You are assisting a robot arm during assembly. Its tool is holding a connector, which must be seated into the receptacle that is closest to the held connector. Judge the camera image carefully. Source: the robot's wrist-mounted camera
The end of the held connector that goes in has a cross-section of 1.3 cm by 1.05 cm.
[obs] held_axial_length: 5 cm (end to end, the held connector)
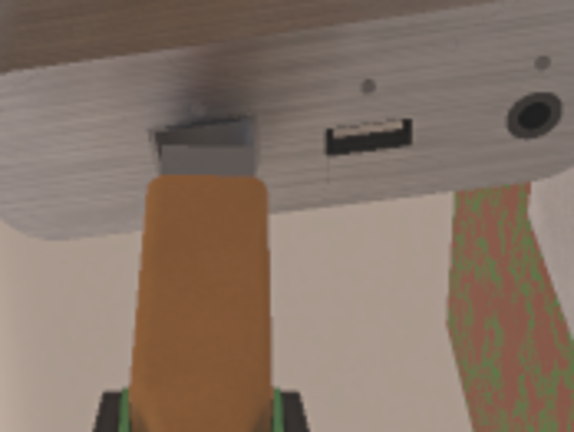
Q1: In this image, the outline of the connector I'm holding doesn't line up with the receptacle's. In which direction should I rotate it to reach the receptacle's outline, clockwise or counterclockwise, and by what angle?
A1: Counterclockwise, 8°.

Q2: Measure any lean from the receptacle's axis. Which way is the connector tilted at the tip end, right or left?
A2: Right
